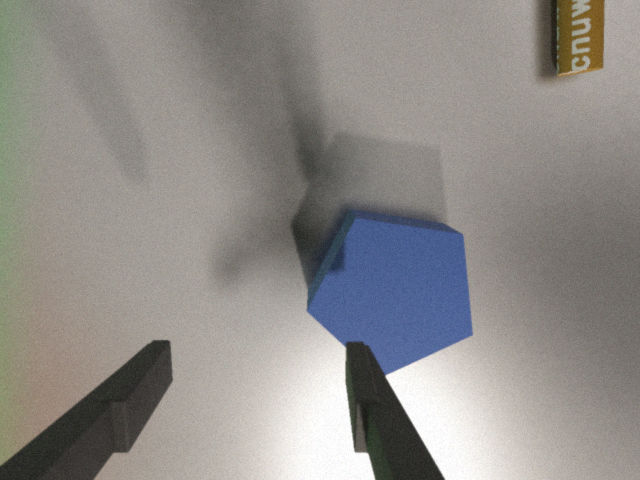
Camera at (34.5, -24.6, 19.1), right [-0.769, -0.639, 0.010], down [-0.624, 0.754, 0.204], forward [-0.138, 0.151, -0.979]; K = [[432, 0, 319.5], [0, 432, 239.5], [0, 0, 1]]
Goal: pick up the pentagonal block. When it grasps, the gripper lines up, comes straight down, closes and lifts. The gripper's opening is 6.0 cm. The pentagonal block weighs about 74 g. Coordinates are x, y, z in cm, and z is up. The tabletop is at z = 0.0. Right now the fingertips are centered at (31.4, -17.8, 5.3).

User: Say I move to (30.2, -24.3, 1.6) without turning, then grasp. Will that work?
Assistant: Yes
